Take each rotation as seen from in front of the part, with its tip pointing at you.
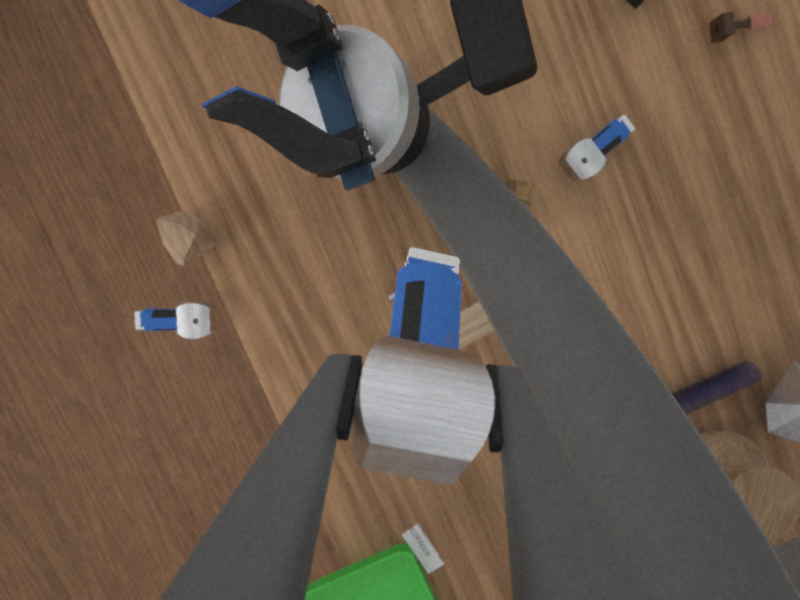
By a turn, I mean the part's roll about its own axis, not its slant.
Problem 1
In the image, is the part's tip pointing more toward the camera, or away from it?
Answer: Away
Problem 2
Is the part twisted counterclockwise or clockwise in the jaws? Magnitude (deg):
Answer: 11° counterclockwise
